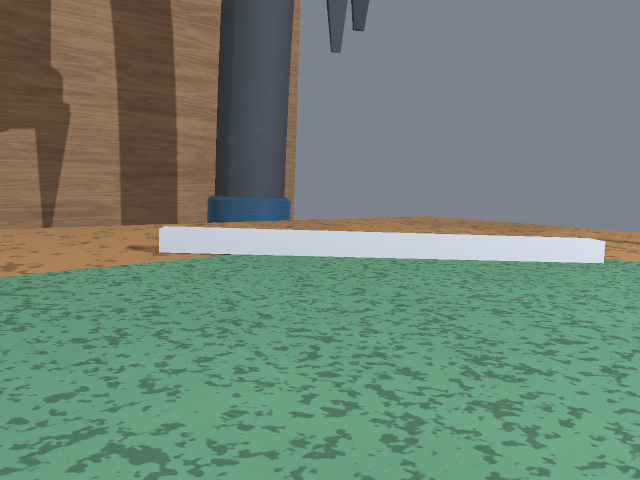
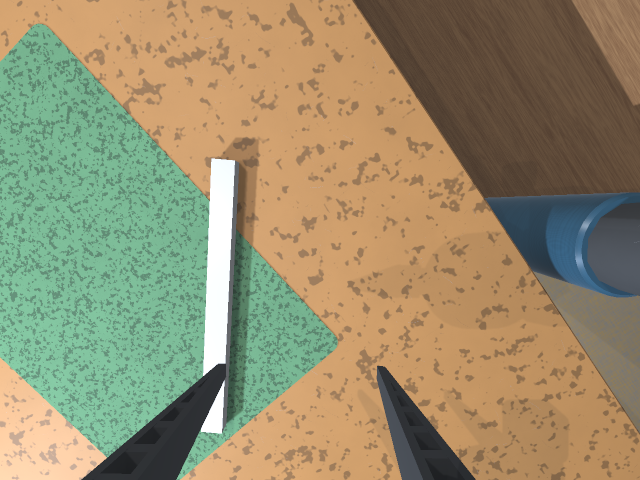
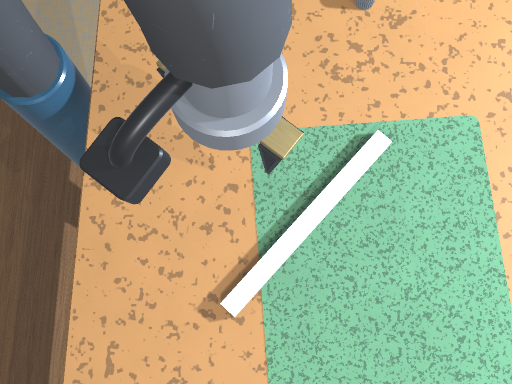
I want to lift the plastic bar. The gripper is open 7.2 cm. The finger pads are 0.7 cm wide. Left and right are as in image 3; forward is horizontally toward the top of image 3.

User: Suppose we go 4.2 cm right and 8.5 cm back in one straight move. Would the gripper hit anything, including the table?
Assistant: No
